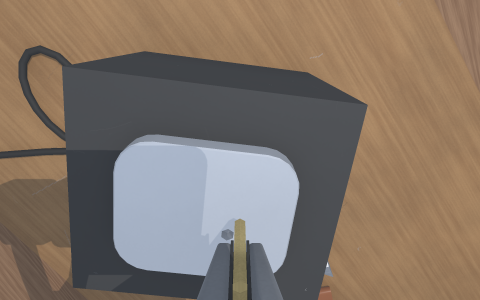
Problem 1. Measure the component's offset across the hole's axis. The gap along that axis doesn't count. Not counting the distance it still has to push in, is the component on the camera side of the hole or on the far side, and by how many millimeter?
On the camera side, 7.9 mm.

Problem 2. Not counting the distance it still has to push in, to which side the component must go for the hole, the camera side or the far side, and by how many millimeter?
To the far side, 7.9 mm.

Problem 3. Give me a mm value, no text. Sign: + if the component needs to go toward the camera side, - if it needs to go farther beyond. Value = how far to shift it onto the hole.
-7.9

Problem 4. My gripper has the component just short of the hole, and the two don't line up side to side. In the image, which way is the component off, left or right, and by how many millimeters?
Right, 4.2 mm

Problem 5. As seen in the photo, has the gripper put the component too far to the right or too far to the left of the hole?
It has put it too far to the right.

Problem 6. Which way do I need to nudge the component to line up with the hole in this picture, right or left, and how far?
Left, 4.2 mm
